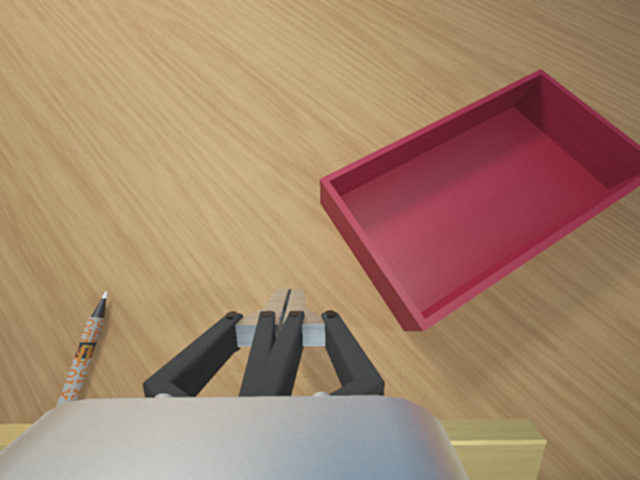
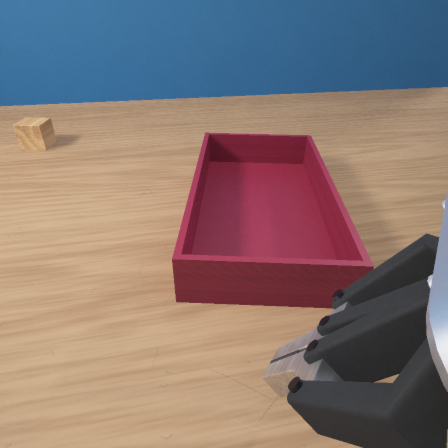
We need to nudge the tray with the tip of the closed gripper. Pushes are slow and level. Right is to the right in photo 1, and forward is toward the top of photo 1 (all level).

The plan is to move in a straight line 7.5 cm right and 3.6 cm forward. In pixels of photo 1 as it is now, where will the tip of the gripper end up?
(418, 236)

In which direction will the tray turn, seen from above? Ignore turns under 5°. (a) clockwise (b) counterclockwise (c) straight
c

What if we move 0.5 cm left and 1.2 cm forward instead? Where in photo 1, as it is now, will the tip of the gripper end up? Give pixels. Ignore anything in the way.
(282, 275)
